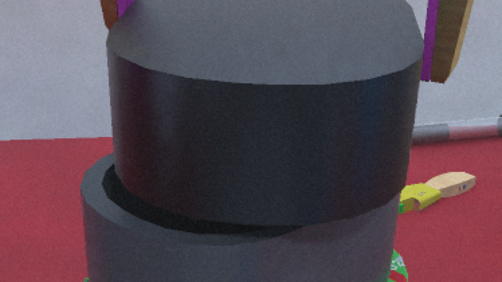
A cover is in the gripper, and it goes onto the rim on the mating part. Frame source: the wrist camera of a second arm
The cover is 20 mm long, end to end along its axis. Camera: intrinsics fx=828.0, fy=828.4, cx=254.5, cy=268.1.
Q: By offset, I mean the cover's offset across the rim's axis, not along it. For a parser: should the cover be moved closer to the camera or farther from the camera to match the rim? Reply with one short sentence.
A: It should be moved closer to the camera.
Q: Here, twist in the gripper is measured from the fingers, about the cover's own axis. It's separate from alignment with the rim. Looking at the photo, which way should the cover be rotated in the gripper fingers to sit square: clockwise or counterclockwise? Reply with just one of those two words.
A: clockwise
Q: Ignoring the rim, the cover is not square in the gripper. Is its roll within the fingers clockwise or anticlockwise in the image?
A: Anticlockwise
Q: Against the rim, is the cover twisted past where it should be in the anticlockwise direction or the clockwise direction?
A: anticlockwise
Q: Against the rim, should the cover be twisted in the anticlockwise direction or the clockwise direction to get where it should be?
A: clockwise
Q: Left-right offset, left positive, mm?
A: -2.6 mm
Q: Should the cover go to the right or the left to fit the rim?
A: It should go to the left.
